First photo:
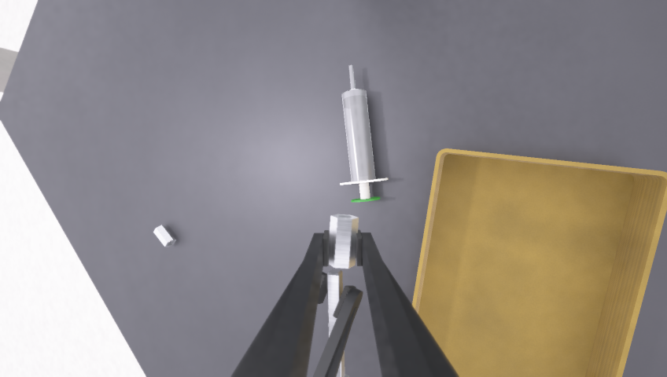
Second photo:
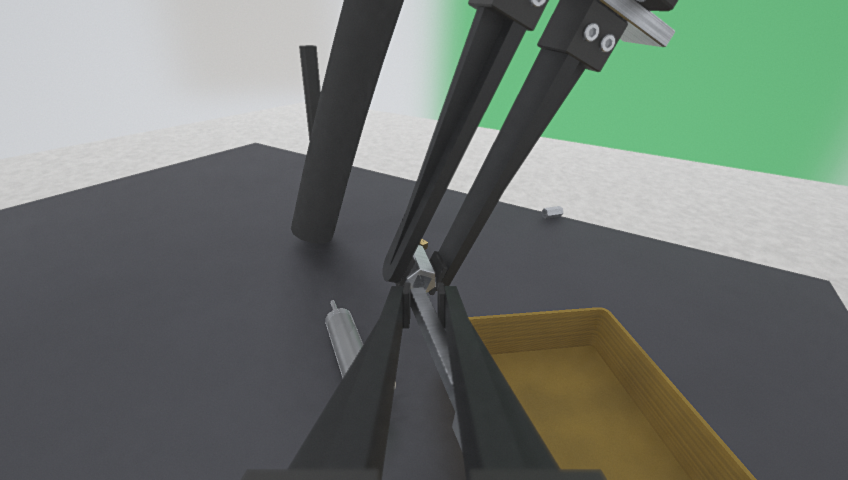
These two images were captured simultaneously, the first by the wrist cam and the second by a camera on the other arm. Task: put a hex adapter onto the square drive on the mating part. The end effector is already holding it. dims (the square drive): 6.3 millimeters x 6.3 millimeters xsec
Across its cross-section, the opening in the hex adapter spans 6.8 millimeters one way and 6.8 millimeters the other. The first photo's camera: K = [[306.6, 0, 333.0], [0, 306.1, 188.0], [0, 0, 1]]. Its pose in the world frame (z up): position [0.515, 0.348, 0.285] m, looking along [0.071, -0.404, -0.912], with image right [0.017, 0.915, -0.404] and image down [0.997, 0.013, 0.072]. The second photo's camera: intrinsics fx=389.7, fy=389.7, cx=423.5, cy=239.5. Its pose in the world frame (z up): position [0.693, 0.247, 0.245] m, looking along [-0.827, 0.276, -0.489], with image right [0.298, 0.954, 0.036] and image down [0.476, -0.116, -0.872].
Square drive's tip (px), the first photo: (334, 271)
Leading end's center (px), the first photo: (341, 264)
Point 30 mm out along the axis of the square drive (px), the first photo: (333, 212)
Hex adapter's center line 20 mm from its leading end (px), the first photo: (344, 224)
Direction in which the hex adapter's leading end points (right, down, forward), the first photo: [-0.07, 0.99, 0.07]
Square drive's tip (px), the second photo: (415, 292)
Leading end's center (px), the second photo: (422, 282)
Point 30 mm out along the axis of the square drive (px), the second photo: (397, 254)
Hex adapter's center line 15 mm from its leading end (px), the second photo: (414, 264)
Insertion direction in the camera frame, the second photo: [0.30, 0.49, -0.82]
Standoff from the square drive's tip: 4 mm
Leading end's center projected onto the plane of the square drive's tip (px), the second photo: (425, 288)
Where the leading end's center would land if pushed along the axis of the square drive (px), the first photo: (341, 273)
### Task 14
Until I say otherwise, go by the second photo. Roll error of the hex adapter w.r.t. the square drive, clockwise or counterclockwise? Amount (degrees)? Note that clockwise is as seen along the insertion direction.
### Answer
Counterclockwise, 18°
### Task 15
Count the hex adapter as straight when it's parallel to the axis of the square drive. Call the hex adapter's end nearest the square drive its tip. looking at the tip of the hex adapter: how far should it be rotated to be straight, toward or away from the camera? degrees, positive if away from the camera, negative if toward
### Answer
+5°
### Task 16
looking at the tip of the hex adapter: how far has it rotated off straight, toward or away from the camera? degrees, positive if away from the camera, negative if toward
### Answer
-5°
